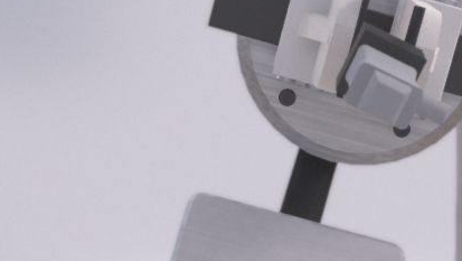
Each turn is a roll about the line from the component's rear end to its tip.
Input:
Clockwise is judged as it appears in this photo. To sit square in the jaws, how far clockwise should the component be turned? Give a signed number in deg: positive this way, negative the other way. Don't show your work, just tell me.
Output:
-11
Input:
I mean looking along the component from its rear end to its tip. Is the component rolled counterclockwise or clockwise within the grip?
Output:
Counterclockwise
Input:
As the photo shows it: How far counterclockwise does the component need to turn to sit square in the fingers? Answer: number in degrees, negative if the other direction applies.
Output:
11
